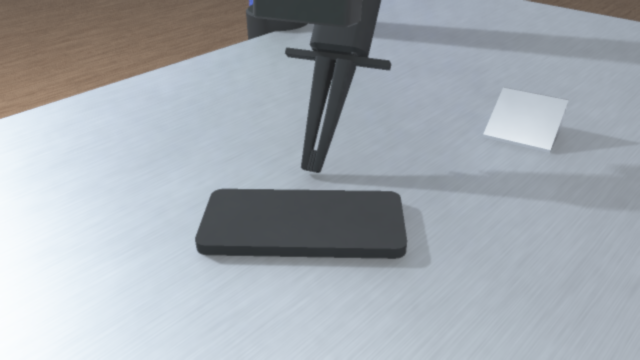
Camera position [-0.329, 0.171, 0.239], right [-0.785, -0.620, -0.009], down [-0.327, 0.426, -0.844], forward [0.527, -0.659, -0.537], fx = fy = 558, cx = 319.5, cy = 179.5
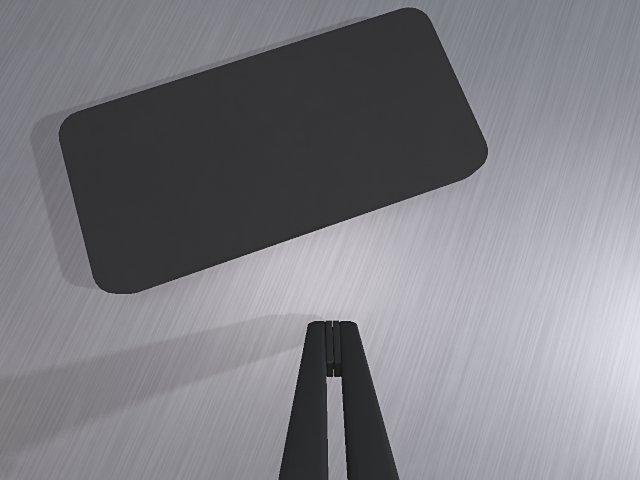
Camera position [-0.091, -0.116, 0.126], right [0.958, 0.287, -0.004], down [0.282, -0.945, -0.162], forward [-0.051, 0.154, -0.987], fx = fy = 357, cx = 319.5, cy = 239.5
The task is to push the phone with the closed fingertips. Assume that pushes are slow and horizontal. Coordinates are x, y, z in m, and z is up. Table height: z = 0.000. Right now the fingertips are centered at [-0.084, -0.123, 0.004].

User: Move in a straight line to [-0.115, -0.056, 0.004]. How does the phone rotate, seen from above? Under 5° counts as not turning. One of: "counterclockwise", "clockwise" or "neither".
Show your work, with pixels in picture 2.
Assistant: The push goes from [332, 327] to [304, 121].
In picture 2, it goes mostly up.
The center of mass is at [273, 146].
The push's line passes right of the center of mass.
Pushing up, right of the center of mass, turns it counterclockwise.
Answer: counterclockwise

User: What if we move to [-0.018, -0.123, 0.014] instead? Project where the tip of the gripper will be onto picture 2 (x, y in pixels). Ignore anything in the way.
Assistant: [548, 395]

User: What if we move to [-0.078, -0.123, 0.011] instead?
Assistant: [352, 334]

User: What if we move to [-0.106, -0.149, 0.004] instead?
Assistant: [245, 383]
